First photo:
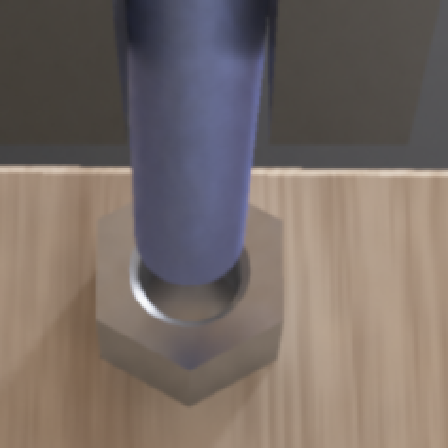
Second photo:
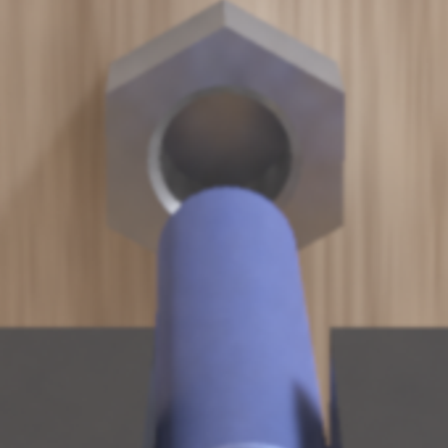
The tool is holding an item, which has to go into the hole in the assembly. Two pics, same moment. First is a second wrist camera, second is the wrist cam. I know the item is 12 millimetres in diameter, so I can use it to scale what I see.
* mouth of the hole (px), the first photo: (190, 269)
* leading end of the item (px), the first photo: (189, 234)
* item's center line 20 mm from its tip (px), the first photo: (192, 151)
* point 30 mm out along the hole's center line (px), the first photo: (191, 153)
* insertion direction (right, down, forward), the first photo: [-0.02, 0.25, 0.97]
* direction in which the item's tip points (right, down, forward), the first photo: [-0.03, 0.23, 0.97]
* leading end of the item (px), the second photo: (226, 254)
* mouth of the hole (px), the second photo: (225, 160)
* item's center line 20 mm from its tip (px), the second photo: (231, 331)
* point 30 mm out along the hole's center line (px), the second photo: (230, 253)
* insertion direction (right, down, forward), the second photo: [-0.02, -0.24, 0.97]
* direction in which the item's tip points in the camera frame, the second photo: [-0.03, -0.25, 0.97]
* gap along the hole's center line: 18.2 mm
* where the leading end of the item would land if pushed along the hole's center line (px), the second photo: (224, 198)
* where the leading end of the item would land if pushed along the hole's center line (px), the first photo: (188, 298)

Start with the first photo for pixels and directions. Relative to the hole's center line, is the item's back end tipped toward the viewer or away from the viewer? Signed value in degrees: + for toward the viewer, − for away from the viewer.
1

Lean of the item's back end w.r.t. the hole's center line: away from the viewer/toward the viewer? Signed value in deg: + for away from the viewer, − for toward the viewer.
-1

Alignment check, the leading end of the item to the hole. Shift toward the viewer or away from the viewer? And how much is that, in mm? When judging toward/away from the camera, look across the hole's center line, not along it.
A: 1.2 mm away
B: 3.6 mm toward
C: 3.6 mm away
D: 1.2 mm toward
C

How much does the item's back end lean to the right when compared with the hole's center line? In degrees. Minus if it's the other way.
1

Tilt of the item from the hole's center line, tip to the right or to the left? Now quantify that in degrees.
1° left
